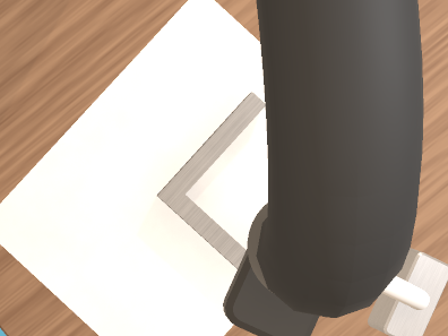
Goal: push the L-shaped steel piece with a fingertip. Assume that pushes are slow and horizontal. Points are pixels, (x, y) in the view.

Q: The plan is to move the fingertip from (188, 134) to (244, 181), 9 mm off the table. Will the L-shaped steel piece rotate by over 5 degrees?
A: Yes.
